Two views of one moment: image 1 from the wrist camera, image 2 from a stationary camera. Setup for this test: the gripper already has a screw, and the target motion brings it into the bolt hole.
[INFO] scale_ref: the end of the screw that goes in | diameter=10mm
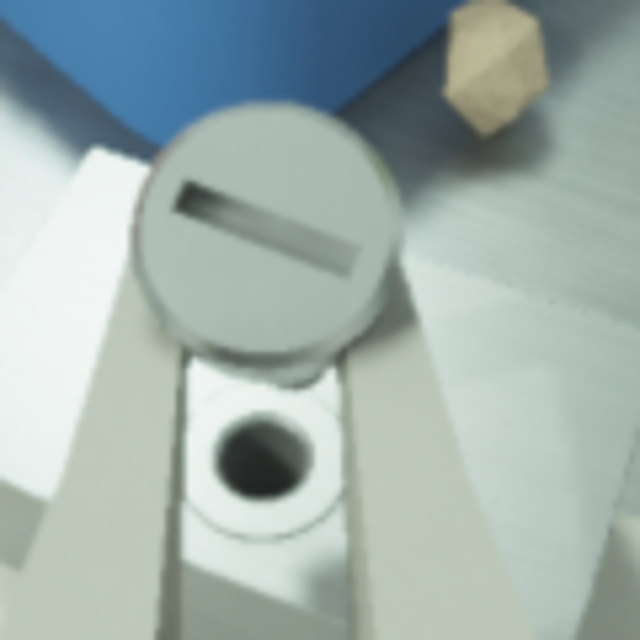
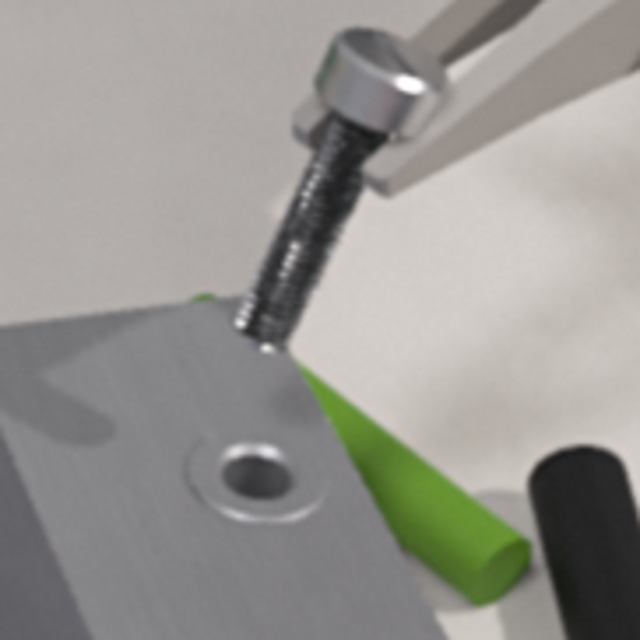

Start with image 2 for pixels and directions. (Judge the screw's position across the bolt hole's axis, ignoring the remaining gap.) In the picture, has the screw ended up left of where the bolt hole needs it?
Yes
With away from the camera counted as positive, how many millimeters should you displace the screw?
-1.9 mm
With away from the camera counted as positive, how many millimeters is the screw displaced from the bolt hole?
1.9 mm
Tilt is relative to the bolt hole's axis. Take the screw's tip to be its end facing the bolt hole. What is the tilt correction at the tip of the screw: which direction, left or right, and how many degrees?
Right, 14°
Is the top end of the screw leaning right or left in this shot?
Right.
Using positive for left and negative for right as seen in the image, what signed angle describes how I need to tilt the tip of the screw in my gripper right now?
-14°
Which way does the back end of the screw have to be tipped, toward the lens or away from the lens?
Toward the lens
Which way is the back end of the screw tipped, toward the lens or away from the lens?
Away from the lens
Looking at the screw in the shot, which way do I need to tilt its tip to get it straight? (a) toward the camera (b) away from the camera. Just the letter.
b
